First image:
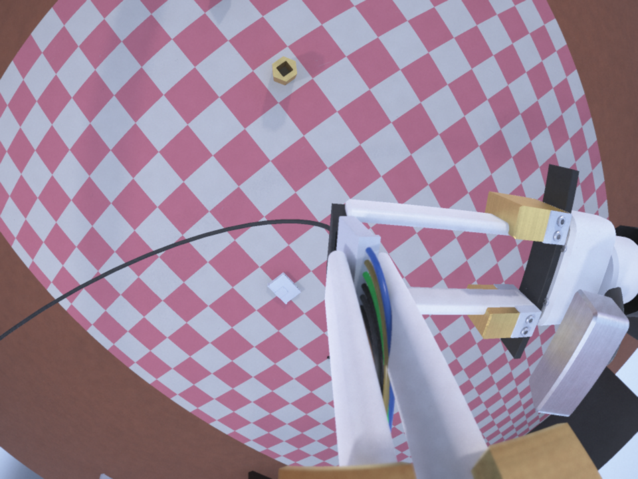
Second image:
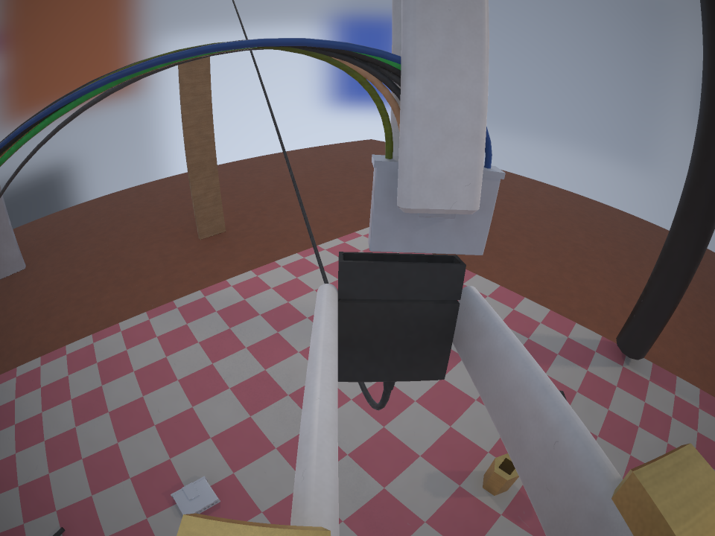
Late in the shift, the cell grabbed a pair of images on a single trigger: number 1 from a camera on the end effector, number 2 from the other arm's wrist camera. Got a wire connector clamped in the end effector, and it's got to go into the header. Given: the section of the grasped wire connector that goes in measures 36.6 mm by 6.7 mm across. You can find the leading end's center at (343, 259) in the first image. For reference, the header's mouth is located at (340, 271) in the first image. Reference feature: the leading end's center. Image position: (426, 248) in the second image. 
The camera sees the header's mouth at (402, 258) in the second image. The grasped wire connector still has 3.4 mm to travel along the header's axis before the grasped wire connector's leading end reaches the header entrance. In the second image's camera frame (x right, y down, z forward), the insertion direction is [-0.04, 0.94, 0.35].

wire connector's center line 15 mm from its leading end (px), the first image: (353, 274)
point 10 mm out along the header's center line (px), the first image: (341, 282)
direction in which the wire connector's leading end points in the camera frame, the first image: [-0.17, -0.33, 0.93]
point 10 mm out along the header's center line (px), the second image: (404, 227)
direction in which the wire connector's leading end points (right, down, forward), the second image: [-0.06, 0.85, 0.52]
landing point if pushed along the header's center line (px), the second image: (425, 259)
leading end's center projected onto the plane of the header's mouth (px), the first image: (343, 255)

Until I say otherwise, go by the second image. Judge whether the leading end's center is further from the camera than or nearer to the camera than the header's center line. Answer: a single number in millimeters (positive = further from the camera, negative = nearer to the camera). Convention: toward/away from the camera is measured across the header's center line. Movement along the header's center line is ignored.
1.5

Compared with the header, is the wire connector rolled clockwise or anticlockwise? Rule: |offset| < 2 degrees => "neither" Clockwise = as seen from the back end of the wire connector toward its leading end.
neither

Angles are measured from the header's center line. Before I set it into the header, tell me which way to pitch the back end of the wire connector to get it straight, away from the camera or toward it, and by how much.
Away from the camera by 11°

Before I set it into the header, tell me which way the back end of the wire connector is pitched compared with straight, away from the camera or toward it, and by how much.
Toward the camera by 11°

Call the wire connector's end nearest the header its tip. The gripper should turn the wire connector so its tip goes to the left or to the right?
So the tip goes to the right.
